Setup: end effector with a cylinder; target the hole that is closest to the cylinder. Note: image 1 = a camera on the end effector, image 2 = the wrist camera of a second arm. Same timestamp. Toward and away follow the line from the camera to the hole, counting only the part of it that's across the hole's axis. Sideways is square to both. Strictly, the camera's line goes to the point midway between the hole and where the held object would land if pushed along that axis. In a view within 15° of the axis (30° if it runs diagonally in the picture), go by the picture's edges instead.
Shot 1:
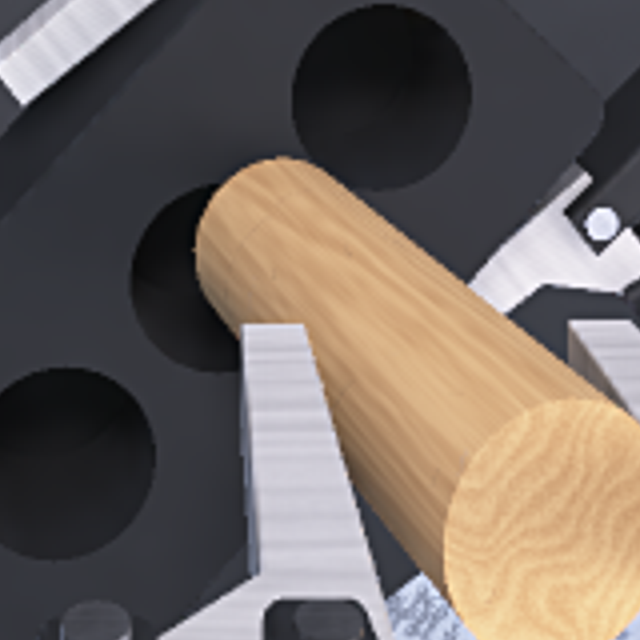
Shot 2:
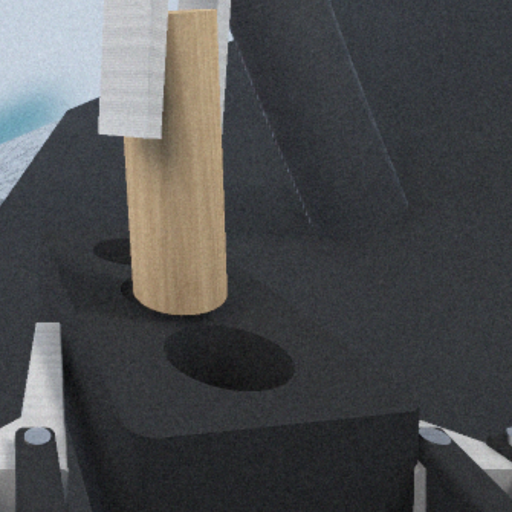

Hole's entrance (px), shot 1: [223, 277]
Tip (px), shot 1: [276, 244]
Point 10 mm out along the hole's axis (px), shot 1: [240, 311]
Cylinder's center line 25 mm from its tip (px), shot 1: [360, 329]
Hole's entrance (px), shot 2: [169, 291]
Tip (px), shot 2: [179, 289]
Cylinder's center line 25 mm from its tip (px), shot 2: [174, 185]
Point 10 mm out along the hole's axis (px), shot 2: [169, 251]
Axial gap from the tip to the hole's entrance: 4 mm
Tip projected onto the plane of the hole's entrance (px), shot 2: [179, 305]
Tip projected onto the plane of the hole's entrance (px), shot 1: [269, 233]
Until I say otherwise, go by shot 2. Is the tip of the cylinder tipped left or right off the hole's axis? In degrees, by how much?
3.1 degrees right
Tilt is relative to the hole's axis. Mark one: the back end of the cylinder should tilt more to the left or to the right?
right
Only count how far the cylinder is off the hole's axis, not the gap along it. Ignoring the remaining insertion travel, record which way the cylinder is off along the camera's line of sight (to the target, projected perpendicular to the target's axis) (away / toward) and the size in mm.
Toward, 8 mm
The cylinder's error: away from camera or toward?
Toward the camera.
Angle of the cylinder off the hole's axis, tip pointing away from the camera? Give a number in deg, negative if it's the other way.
7.4
